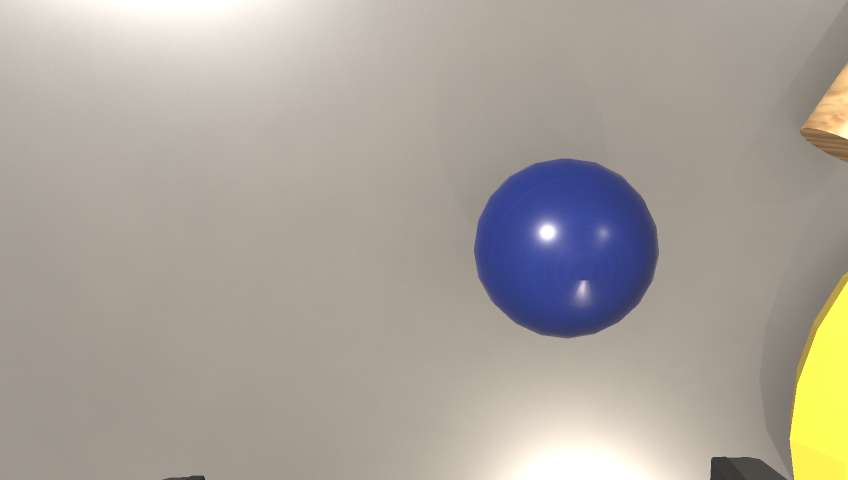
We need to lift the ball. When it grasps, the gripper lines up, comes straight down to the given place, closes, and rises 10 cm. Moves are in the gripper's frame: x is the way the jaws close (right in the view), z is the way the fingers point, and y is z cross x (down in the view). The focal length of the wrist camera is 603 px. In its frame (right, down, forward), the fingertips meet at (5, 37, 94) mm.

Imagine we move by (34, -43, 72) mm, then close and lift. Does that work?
No.
